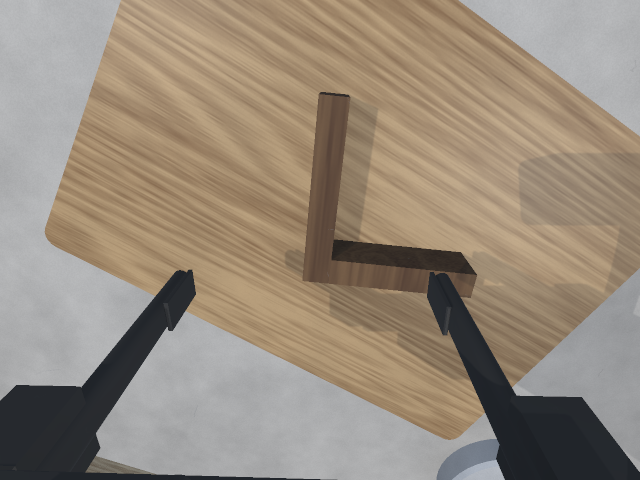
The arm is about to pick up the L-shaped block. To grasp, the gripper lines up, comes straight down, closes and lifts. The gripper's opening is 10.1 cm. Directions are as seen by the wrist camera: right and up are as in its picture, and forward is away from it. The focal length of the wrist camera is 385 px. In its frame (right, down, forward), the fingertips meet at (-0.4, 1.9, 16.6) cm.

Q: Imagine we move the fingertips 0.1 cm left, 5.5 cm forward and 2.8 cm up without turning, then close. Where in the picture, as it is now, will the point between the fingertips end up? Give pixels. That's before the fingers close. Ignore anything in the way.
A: (311, 223)

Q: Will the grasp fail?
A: No.
